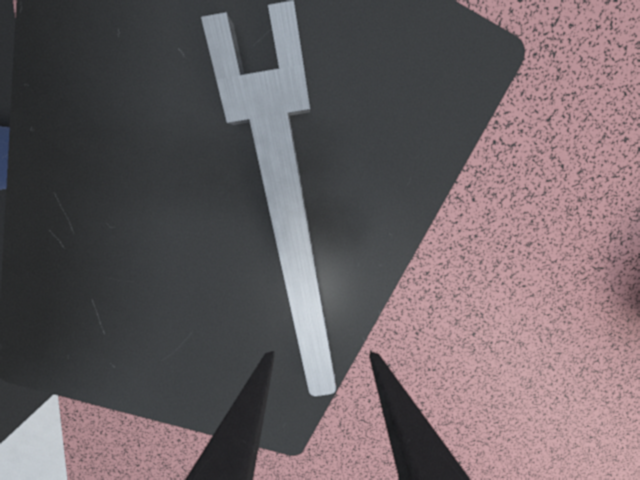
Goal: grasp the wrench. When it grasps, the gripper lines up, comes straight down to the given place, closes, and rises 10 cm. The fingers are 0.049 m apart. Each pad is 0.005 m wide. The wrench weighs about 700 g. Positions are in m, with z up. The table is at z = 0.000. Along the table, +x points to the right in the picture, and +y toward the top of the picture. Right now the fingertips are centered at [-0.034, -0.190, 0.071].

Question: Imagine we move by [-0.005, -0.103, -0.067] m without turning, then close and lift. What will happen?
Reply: The fingers miss it, and close on air.

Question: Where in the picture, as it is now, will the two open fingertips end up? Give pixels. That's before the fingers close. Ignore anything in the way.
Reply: [286, 394] and [341, 393]
